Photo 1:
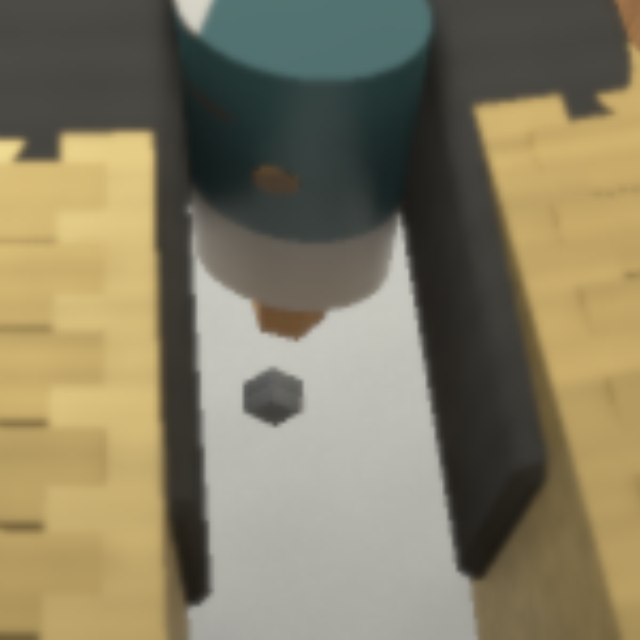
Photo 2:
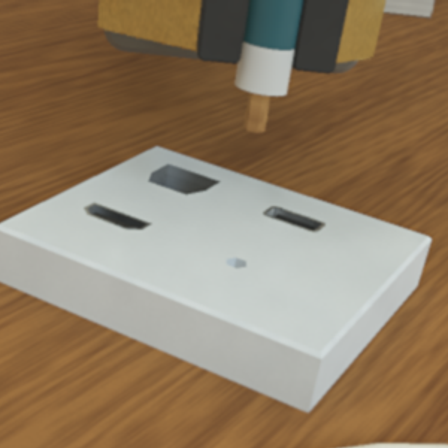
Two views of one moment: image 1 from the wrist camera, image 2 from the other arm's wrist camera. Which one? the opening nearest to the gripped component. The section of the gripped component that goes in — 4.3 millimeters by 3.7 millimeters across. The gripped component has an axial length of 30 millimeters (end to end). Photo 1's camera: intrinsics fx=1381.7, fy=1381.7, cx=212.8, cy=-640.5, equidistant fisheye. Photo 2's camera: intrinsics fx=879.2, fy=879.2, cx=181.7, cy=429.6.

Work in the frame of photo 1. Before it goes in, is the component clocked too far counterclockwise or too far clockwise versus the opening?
counterclockwise

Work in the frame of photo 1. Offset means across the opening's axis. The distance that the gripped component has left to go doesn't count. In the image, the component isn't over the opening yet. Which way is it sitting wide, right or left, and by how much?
Right, 0.6 mm

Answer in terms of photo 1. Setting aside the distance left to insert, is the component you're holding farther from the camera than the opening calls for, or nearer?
Nearer

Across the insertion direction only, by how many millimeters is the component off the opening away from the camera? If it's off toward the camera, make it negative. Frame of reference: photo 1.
-4.4 mm
